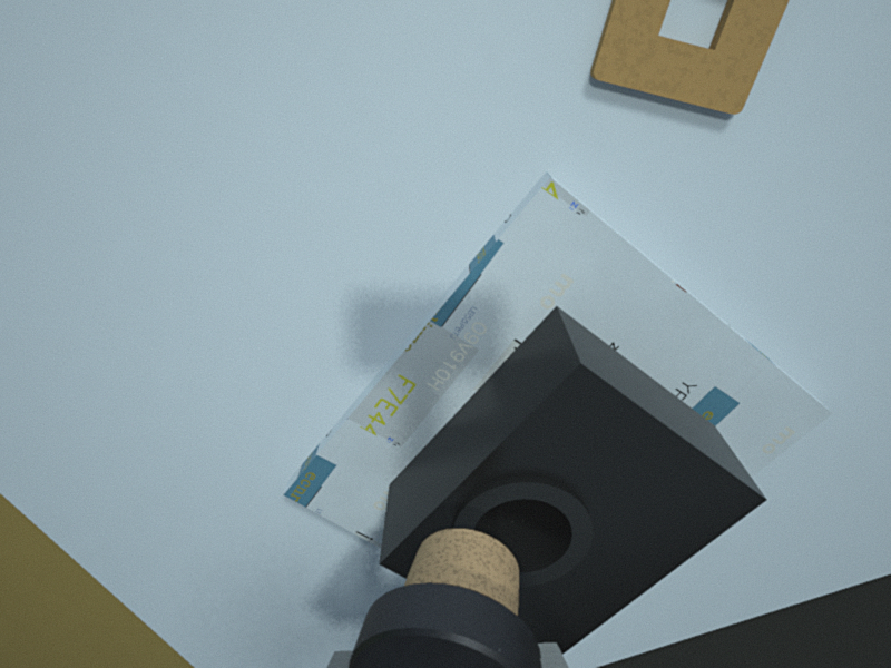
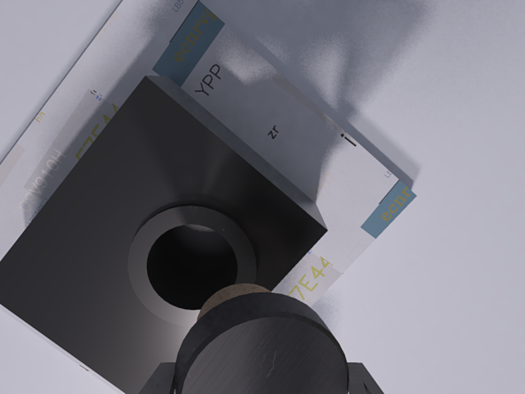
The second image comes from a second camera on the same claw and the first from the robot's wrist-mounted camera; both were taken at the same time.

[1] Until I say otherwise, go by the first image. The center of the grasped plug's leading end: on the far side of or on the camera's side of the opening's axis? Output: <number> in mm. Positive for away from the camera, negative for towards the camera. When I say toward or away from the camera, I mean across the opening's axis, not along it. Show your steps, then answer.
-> The first image: leading end at x=467, y=567, opening at x=522, y=537
The second image: leading end at x=241, y=326, opening at x=192, y=268
Let g be the gap along the axis, d the offset away from the first image's camera, and s the offset to the right in the first image
s ≈ -17.0 mm
In the first image it looks 5.9 mm out along the axis: 0.72 g + 0.69 d + 0.04 s = 5.9
In the second image it looks 12.0 mm out along the axis: 0.38 g - 0.85 d + 0.37 s = 12.0
Solving: g = 20.8 mm, d = -12.2 mm
=> -12.2
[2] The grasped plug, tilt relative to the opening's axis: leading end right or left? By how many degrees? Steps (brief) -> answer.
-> Leading end at x=467, y=567
20 mm back along its center line: x=453, y=632
If it were straight, that would be at x=470, y=632
The difference has a component of 16.4 px left
At about 4.06 px/mm, that's 16.4 / 4.06 = 4.0 mm
Its back end leans asin(4.0 / 20) = 12° that way, so its leading end points right
=> right, 12°
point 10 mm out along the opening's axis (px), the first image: x=526, y=562
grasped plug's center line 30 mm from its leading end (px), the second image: x=261, y=380
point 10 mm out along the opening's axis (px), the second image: x=188, y=279
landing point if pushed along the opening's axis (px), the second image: x=243, y=298
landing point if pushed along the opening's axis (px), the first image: x=464, y=512
